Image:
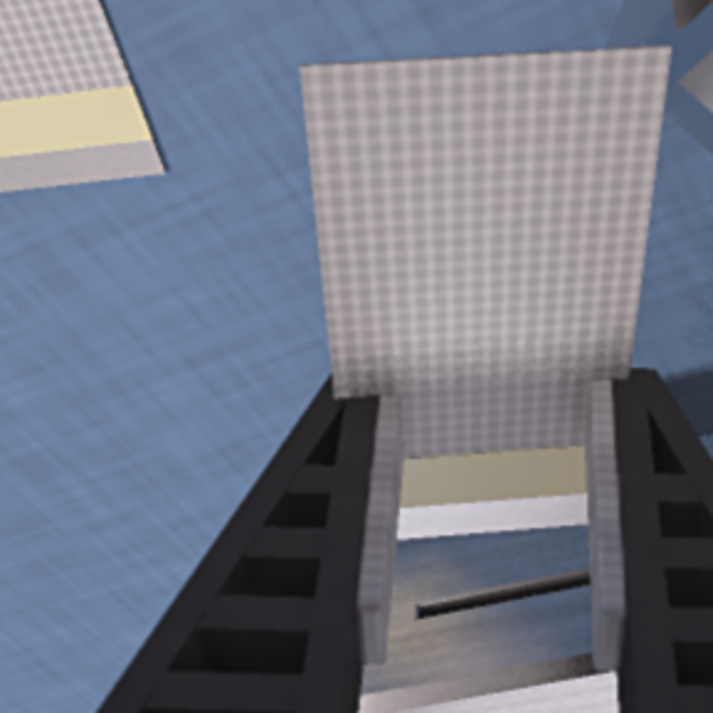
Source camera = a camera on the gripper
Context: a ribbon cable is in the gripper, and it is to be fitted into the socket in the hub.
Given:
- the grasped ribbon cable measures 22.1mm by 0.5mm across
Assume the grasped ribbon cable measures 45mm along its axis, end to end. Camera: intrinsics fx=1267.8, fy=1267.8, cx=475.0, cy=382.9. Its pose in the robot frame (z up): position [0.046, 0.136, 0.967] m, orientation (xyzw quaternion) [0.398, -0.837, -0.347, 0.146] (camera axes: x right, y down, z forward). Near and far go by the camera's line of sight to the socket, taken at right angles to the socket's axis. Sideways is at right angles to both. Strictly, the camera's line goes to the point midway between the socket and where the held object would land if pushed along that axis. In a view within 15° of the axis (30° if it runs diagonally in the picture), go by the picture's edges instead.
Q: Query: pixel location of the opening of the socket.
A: (533, 587)

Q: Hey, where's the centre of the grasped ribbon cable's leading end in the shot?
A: (481, 530)

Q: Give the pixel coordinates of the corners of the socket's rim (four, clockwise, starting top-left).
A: (419, 604), (653, 557), (654, 569), (418, 617)

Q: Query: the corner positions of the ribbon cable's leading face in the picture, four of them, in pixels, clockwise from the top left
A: (355, 538), (604, 517), (605, 522), (355, 542)

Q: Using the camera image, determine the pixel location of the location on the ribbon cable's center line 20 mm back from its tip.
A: (483, 360)

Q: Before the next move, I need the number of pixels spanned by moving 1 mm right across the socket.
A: 10.8

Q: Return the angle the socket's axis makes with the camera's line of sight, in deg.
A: 41

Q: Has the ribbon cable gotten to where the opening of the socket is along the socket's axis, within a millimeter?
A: No

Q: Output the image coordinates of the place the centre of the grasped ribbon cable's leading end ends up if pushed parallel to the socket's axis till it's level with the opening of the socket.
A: (531, 616)

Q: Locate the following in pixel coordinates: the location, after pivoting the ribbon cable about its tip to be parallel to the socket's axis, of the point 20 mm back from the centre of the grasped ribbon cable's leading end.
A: (386, 367)

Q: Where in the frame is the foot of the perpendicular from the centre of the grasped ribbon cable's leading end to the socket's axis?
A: (483, 500)

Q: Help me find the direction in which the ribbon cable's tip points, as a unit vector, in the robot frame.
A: [-0.76, 0.65, -0.02]

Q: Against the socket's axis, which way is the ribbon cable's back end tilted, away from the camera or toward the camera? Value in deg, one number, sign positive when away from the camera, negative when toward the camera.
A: -10

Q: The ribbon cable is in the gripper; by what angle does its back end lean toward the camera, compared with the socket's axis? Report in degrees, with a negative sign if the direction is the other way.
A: 10

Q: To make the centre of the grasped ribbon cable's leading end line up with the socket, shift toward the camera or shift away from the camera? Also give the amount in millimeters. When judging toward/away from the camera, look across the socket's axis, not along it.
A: 2.9 mm away

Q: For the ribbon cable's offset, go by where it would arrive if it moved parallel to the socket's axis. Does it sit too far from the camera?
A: No.

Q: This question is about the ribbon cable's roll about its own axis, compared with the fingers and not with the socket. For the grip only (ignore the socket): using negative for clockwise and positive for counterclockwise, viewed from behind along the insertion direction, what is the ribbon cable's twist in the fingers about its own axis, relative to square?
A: 8°

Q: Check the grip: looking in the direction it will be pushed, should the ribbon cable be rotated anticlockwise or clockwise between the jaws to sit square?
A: It should be rotated clockwise between the jaws.

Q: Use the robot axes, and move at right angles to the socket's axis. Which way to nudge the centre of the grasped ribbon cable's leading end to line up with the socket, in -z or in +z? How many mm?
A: 3.2 mm -z

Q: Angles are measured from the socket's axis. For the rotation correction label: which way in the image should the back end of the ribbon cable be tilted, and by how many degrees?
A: Left, 19°

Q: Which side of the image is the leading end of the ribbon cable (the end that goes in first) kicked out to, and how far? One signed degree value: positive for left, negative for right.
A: 19°

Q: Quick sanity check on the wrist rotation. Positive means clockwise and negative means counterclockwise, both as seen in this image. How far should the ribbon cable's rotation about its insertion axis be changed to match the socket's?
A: 8°

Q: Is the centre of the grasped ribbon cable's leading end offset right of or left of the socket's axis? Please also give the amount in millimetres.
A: 1.4 mm left

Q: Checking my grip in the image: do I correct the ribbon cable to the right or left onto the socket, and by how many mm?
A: Right, 1.4 mm

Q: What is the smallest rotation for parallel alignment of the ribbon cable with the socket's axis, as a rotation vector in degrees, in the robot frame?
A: [0, 1, 21]
